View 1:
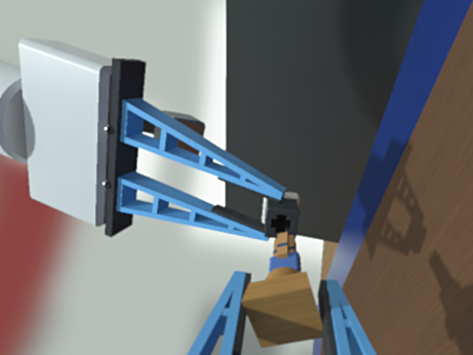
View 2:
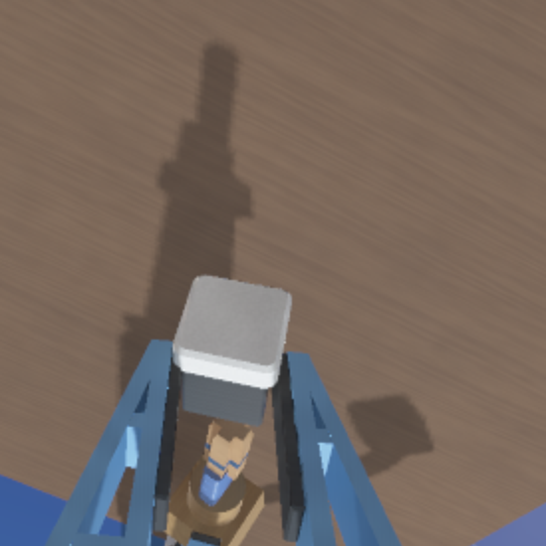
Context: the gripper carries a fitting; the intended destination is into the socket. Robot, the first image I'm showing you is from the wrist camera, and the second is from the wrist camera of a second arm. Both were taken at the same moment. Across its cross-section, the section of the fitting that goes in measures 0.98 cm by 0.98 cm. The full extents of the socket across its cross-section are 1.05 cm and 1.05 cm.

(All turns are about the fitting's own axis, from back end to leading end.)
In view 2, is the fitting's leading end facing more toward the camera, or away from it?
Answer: toward
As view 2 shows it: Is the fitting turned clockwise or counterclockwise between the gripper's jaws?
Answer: clockwise
